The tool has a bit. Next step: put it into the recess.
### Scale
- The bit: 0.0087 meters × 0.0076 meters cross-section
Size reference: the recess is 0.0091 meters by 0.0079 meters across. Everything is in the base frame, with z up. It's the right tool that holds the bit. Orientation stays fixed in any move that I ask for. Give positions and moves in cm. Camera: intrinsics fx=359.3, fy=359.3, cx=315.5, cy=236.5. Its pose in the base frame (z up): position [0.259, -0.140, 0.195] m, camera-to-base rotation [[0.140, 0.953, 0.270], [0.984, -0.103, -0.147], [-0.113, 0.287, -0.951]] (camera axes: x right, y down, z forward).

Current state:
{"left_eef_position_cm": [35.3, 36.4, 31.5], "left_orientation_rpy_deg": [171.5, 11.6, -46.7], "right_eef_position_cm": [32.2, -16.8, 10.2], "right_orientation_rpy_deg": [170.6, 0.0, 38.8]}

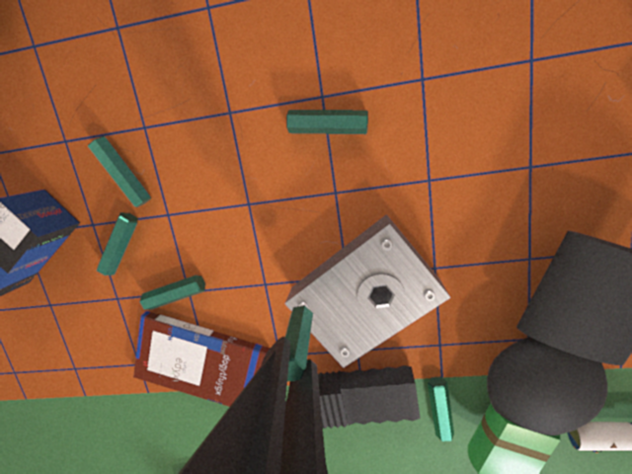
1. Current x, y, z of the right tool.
[32.2, -16.8, 10.2]
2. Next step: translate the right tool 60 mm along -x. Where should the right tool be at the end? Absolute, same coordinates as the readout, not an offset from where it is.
[26.2, -16.8, 10.2]
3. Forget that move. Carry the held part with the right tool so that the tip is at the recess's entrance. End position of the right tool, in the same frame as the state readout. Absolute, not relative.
[32.4, -13.9, 8.8]
